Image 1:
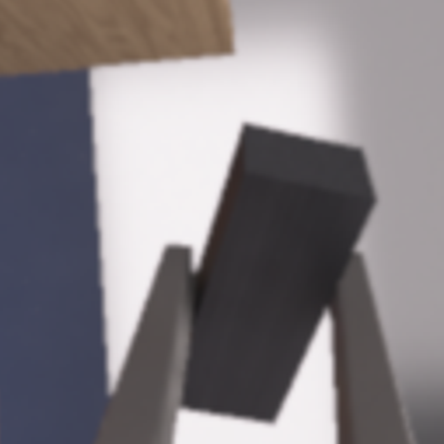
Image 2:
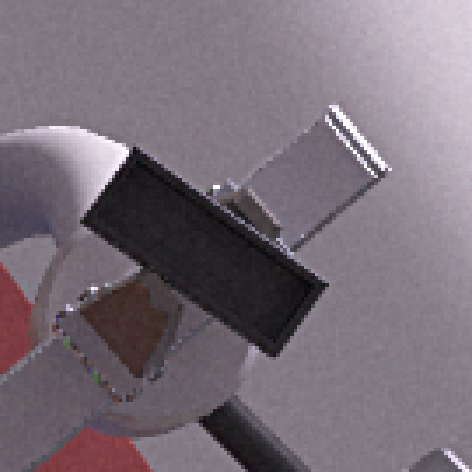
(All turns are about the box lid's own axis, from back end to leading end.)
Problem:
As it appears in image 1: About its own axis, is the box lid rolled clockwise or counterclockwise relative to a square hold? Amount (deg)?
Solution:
Clockwise, 14°
